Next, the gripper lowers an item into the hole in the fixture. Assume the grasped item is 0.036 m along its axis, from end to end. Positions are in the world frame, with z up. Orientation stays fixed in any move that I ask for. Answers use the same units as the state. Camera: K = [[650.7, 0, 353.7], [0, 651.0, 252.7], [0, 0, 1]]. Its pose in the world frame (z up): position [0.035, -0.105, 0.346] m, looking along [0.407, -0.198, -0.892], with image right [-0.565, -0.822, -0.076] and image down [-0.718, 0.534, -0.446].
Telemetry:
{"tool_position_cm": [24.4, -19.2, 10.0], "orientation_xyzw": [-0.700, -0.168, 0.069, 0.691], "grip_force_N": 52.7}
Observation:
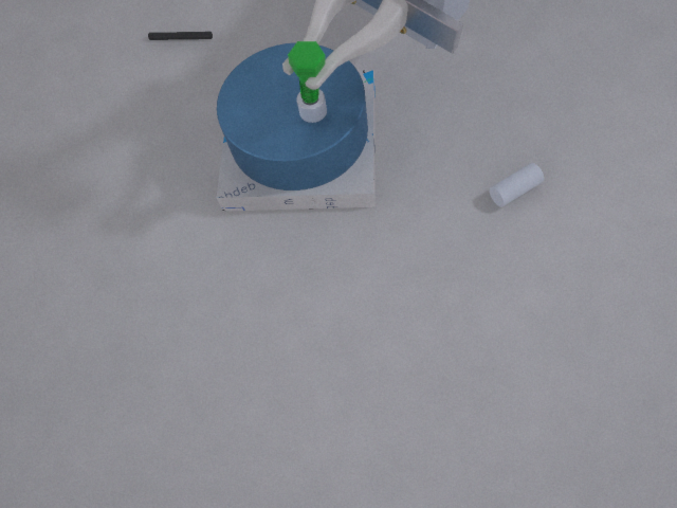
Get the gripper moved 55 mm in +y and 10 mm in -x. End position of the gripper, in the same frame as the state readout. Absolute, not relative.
[23.4, -13.7, 10.0]
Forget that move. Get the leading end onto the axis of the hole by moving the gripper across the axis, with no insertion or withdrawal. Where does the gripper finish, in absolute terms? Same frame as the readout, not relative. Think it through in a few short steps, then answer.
Now at [24.4, -19.2, 10.0]
Move by [2.0, -0.9, 0.0]
x: 24.4 + 2.0 = 26.4
y: -19.2 - 0.9 = -20.1
z: 10.0 + 0.0 = 10.0
Answer: [26.4, -20.1, 10.0]
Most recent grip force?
52.7 N
